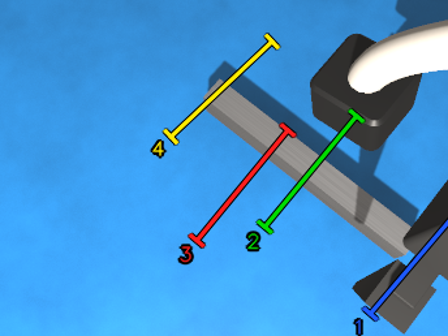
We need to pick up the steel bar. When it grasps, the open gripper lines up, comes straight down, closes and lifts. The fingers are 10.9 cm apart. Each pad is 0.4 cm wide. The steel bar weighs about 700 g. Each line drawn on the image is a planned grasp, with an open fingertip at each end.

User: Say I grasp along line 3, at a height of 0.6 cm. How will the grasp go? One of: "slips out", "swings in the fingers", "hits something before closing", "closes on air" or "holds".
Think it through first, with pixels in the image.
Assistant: Open fingertips: [196, 240] and [287, 130]
Way in: clear.
The fingers overlap it by 2.0 cm from their tips.
Width at the pads: 2.1 cm
Once gripped, the pads press on it about 15° from head-on.
Weight: about 700 g
Center of mass: [307, 168], 3.1 cm horizontally from the middle of where it's gripped
That's more twist than the pads can resist.
Answer: swings in the fingers
